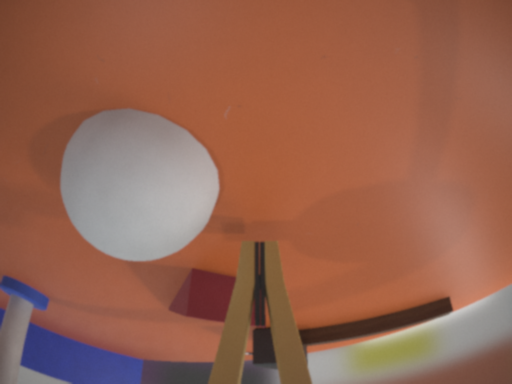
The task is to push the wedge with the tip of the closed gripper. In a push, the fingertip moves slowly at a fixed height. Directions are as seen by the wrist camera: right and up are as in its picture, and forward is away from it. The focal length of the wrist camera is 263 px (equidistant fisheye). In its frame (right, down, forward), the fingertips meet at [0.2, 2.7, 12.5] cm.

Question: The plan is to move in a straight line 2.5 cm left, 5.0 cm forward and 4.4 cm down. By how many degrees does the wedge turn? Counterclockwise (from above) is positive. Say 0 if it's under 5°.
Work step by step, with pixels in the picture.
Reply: The push goes from [259, 248] to [222, 293].
In the picture, it goes mostly down.
The center of mass is at [212, 306].
The push's line passes through the center of mass.
Pushing down, through the center of mass, slides it with almost no turn.
Answer: 0

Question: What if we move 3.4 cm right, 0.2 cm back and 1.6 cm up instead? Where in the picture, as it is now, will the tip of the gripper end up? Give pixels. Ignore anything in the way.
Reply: [331, 215]

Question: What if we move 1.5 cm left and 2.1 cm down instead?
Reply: [229, 289]

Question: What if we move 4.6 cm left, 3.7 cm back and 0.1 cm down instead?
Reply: [137, 267]

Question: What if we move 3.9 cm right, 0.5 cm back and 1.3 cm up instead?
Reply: [341, 222]
